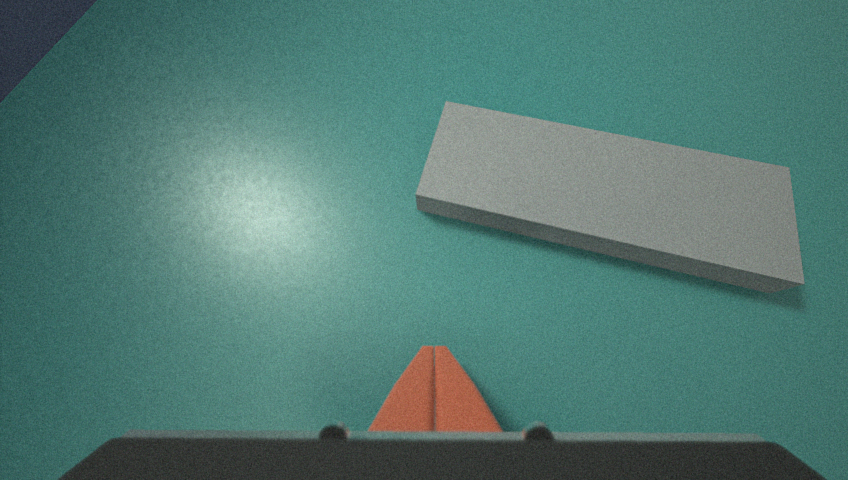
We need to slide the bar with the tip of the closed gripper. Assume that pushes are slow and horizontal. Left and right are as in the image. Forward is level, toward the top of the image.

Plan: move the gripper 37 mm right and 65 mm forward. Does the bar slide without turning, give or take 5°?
No.
